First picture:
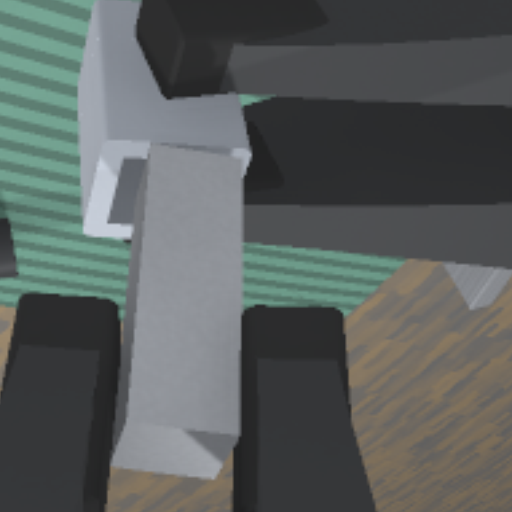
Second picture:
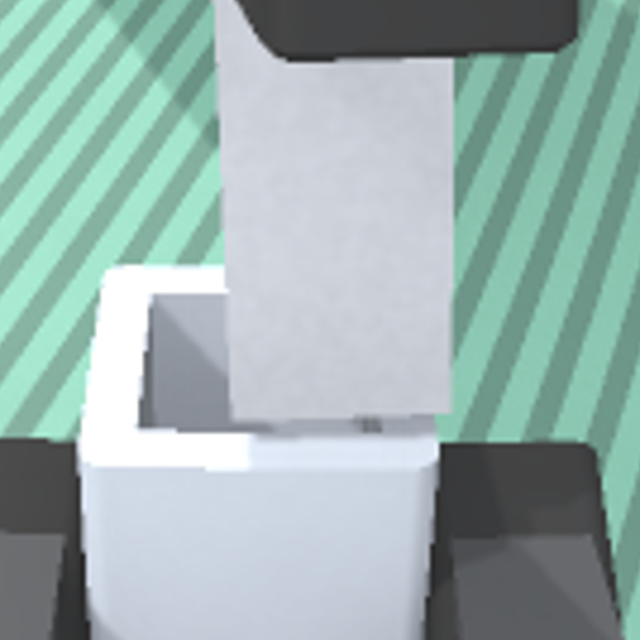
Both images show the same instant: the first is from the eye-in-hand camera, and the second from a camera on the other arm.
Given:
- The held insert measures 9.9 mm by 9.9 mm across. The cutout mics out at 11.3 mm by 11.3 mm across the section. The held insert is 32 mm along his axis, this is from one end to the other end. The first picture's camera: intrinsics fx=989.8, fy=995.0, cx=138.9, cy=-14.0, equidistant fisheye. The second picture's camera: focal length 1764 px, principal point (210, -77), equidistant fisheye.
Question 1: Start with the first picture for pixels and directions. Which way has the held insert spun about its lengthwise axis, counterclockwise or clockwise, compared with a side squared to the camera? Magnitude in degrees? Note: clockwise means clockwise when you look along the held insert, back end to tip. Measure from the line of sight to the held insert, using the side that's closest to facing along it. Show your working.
Across its tip, its midline runs from (142, 173) to (231, 187)
Square to the camera, that would run from (142, 178) to (233, 182)
So it's rolled about 10° clockwise
=> 10° clockwise

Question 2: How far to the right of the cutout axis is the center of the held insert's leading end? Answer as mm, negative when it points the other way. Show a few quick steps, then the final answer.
Tip at (187, 180), cutout at (164, 194)
Gap along the axis ≈ 1.0 mm
Pushed straight in, it lands at (186, 173)
Its miss has a component of 24.3 px right
Scale that way ≈ 9.05 px/mm
Offset = 24.3 / 9.05 = 2.7 mm
=> 2.7

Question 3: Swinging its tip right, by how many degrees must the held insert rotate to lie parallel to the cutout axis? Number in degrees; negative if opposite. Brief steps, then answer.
Tip at (187, 180)
30 mm back along its center line: (173, 430)
If it were straight, that would be at (222, 427)
The difference has a component of 48.4 px left
At about 11.17 px/mm, that's 48.4 / 11.17 = 4.3 mm
Its back end leans asin(4.3 / 30) = 8° that way, so its tip points right
=> -8

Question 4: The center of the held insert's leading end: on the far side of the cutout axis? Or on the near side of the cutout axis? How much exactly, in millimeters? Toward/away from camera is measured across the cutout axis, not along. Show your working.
The first picture: tip at (187, 180), cutout at (164, 194)
The second picture: tip at (336, 365), cutout at (259, 360)
Let g be the gap along the axis, d the offset away from the first picture's camera, and s the offset to the right in the first picture
s ≈ 2.7 mm
In the first picture it looks -1.2 mm out along the axis: 0.76 g + 0.65 d - 0.01 s = -1.2
In the second picture it looks 3.7 mm across the axis (right is positive): -0.96 d + 0.29 s = 3.7
Solving: g = 1.1 mm, d = -3.0 mm
=> 3.0 mm to the near side

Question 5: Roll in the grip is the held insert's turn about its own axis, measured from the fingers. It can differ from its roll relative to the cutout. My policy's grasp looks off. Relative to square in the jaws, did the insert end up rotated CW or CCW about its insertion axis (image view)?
CW

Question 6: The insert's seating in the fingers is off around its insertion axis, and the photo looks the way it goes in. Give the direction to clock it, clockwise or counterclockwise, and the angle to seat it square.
counterclockwise, 10°

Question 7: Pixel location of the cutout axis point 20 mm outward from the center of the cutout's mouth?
(183, 346)

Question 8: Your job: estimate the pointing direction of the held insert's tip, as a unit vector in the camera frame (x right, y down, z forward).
[0.07, -0.62, 0.78]

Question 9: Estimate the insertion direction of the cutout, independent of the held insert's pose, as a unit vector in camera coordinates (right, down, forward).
[-0.07, -0.61, 0.79]

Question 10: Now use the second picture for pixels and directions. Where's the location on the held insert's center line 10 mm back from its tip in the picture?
(333, 171)

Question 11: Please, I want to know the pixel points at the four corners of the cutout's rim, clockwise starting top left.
(150, 293), (370, 295), (381, 433), (136, 431)

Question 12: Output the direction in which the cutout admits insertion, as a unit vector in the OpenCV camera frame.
[0.01, 0.92, 0.38]

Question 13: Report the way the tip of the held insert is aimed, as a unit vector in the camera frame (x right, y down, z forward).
[0.04, 0.97, 0.25]

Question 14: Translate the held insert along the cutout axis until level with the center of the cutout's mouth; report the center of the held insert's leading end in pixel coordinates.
(335, 381)
